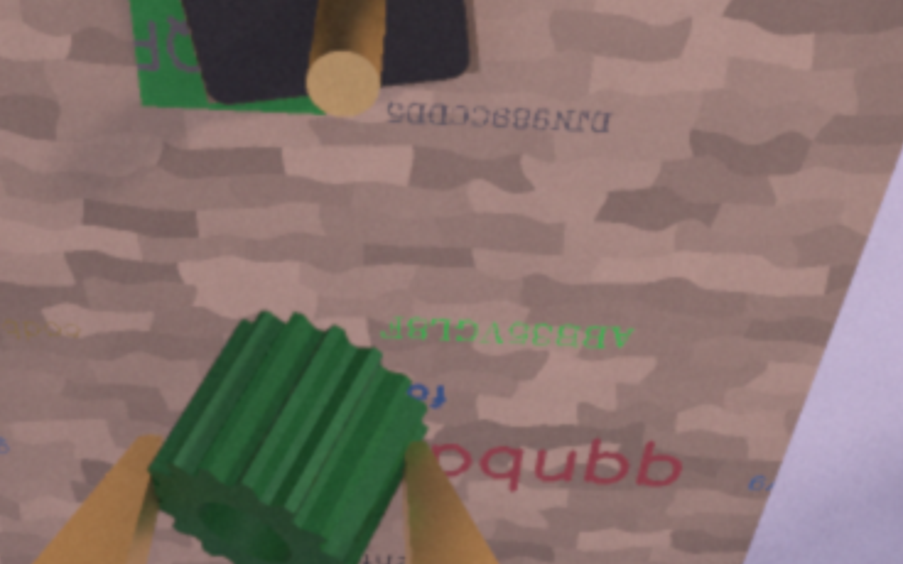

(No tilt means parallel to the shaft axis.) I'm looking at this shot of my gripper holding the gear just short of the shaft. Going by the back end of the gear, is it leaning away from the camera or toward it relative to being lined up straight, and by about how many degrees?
Away from the camera, 17°
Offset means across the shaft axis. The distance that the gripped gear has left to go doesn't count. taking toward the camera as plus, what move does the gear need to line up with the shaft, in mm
-1.5 mm
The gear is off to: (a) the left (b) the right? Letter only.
b
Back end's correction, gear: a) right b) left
a
